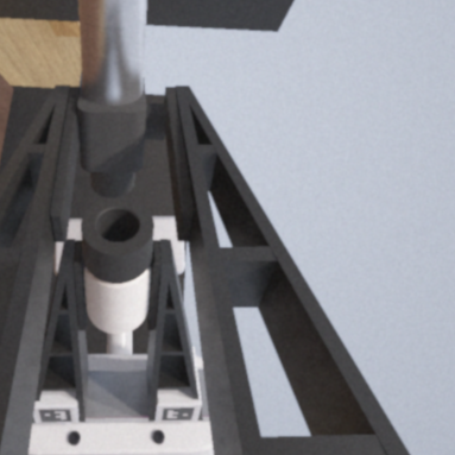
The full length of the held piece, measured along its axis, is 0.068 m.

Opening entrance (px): (117, 223)
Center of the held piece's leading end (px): (112, 183)
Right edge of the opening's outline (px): (138, 223)
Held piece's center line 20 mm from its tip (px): (112, 121)
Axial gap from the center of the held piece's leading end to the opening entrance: 13.7 mm
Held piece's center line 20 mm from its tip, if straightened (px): (112, 124)
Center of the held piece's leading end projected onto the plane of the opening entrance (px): (112, 218)
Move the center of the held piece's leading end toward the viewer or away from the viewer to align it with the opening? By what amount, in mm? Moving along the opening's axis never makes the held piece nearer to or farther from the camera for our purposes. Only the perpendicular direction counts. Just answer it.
2.1 mm toward
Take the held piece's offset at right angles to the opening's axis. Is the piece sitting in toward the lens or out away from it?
out
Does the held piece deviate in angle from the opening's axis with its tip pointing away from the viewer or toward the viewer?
Toward
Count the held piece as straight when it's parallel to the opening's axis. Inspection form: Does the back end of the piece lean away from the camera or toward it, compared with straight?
The back end leans 4° away from the camera.
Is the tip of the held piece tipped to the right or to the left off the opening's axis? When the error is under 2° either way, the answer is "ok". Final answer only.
ok
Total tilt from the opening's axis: 4°
